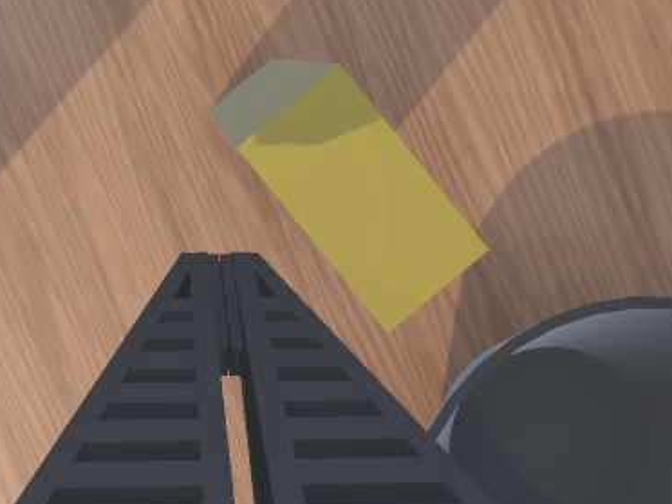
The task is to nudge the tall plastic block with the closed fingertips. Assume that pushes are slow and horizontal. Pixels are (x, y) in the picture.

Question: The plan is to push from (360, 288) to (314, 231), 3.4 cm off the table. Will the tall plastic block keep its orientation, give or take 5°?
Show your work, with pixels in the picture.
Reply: In the picture, it goes mostly up.
The center of mass is at (315, 163). Projected to the push's height, it's at (303, 154).
The push's line passes left of the center of mass.
Pushing up, left of the center of mass, turns it clockwise.
Answer: No
